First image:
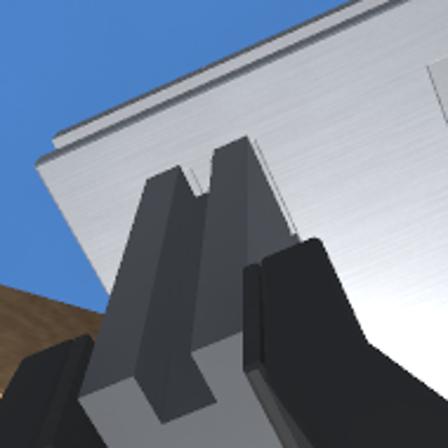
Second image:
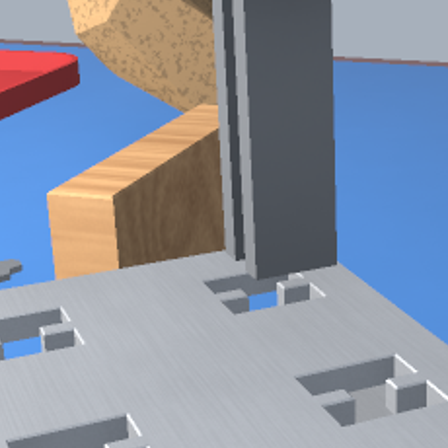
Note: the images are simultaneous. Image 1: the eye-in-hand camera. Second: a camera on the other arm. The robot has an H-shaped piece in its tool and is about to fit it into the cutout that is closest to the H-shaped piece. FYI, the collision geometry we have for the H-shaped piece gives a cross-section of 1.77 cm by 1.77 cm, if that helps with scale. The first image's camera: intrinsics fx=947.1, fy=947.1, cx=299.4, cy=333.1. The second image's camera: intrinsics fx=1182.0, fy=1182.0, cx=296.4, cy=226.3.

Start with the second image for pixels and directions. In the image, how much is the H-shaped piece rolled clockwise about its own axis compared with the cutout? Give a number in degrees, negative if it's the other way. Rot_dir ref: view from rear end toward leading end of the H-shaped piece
0
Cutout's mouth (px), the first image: x=225, y=215
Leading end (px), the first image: x=220, y=205
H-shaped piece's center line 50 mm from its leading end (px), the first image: x=209, y=344
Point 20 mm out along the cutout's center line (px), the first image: x=222, y=259
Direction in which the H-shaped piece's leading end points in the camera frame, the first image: [-0.05, -0.44, 0.89]
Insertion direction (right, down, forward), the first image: [-0.05, -0.44, 0.89]
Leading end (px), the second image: x=280, y=258
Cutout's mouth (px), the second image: x=262, y=288
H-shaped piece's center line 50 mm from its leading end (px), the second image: x=271, y=17
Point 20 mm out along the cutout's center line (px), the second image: x=258, y=197
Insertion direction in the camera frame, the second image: [0.03, 0.94, 0.33]
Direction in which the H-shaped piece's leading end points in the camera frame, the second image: [0.03, 0.94, 0.33]
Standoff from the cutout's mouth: 6.2 mm
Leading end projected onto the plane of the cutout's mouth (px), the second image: x=281, y=286
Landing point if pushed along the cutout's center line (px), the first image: x=221, y=193
